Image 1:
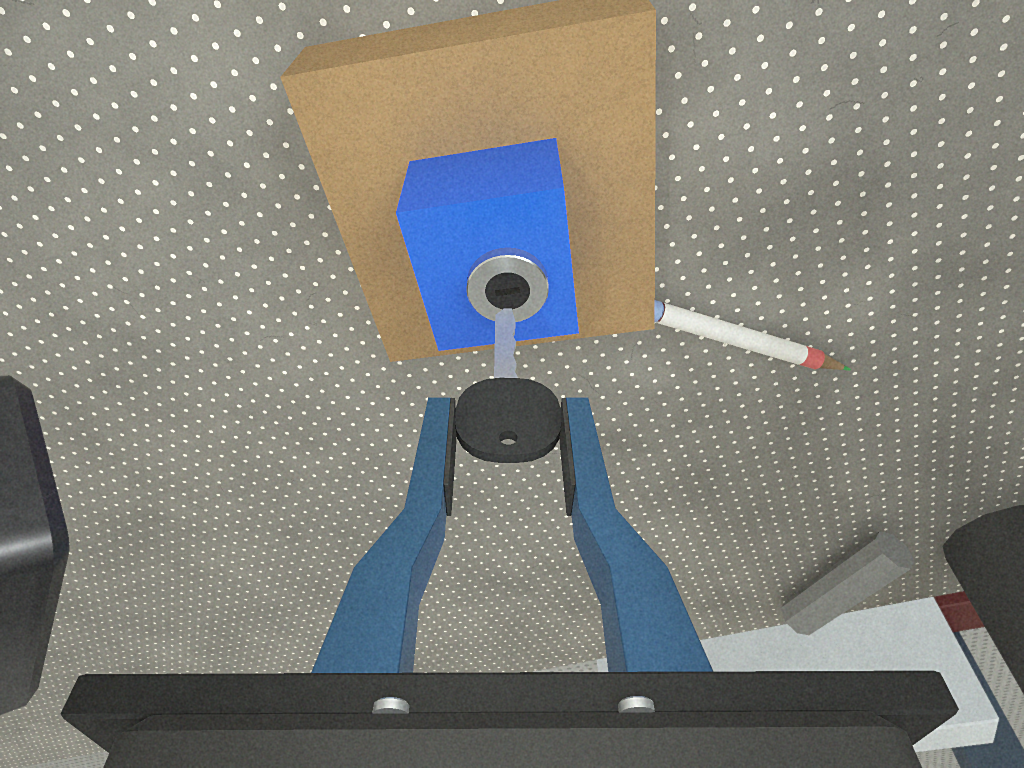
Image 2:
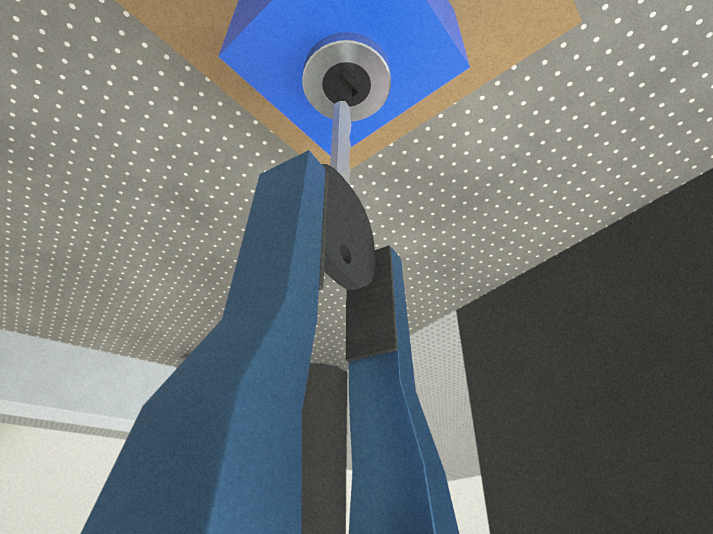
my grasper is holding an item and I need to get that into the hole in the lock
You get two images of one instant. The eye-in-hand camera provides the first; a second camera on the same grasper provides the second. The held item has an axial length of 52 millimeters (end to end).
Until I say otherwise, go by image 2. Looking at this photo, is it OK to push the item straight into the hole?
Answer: Not yet. Twist the item 10° counterclockwise, as seen from its tail end. Then push it straight in.
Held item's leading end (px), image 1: (507, 310)
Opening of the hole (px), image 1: (507, 291)
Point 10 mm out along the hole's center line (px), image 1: (507, 312)
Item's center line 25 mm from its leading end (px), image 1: (508, 372)
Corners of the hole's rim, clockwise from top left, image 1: (494, 290), (519, 286), (520, 292), (495, 296)
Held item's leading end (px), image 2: (344, 105)
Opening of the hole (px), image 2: (346, 85)
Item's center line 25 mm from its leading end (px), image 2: (342, 174)
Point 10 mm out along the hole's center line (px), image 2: (346, 108)
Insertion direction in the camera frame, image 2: [0.01, -0.81, 0.58]
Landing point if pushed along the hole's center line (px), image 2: (345, 86)
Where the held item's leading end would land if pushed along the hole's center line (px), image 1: (507, 293)

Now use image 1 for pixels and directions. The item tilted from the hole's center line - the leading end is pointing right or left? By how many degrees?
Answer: 0°
